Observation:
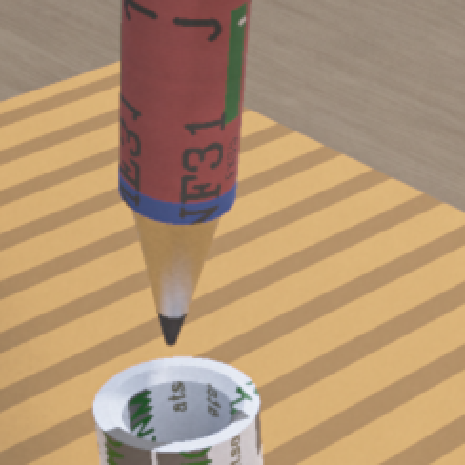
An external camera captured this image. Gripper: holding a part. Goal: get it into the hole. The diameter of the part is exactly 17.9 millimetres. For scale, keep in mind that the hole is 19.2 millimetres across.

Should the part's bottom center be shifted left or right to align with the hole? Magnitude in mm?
0 mm
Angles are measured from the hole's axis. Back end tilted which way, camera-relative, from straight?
Toward the camera.
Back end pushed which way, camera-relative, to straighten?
Away from the camera.
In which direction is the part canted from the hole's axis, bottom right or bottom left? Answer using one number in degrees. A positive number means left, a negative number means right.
6
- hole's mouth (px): (177, 402)
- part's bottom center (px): (170, 342)
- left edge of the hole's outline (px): (120, 406)
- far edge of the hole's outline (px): (174, 371)
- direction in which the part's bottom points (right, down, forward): [-0.15, 0.68, 0.72]
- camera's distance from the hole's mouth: 28.0 cm
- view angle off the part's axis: 50 degrees
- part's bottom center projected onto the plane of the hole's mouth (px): (176, 402)
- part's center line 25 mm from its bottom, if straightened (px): (158, 207)
